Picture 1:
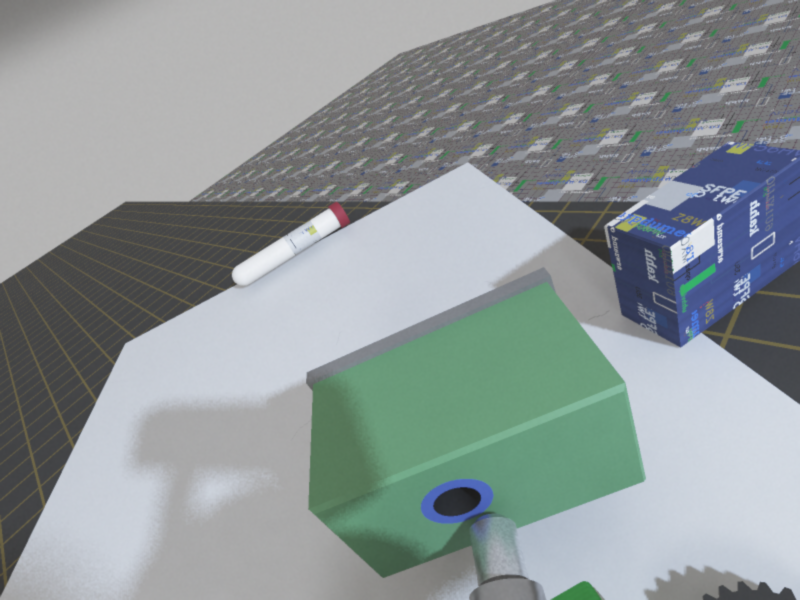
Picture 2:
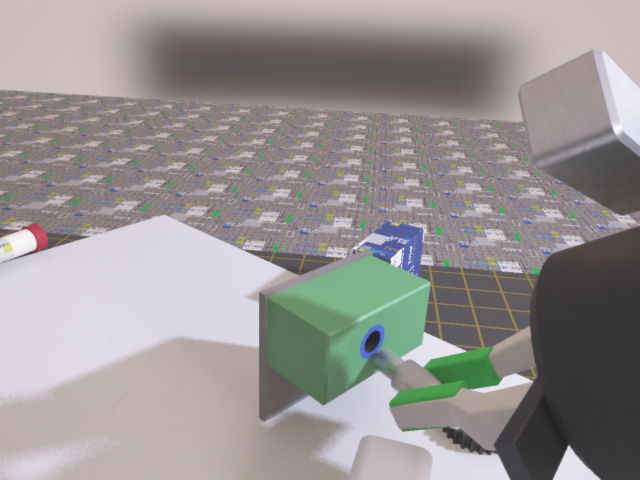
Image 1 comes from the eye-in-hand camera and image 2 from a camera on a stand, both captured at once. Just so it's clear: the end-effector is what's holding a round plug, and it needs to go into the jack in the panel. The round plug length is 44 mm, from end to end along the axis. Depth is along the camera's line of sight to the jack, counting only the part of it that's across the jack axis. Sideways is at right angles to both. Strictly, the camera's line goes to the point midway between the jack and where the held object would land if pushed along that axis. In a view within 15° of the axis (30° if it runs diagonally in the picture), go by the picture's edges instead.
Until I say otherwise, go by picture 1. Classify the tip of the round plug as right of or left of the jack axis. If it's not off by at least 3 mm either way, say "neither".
right
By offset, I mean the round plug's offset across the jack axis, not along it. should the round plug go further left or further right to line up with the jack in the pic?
further left
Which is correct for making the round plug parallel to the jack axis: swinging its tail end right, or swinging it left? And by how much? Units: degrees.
right, 6°
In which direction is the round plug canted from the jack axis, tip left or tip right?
right
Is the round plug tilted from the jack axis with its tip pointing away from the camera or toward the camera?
toward
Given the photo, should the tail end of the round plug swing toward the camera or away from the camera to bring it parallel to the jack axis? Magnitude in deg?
toward, 2°
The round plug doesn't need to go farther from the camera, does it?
No, it doesn't.
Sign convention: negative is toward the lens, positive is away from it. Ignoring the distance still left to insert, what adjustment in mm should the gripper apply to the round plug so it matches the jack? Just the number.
-8.1
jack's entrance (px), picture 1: [457, 502]
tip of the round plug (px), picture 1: [491, 521]
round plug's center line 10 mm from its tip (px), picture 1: [501, 571]
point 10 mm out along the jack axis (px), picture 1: [469, 549]
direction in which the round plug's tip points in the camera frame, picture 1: [-0.05, -0.60, 0.80]
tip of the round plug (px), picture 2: [380, 357]
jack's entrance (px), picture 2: [372, 341]
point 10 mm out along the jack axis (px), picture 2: [391, 352]
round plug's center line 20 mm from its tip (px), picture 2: [414, 382]
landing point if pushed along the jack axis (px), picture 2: [377, 355]
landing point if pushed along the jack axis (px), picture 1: [489, 515]
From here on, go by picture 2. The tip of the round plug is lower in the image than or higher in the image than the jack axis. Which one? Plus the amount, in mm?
lower, 4.0 mm
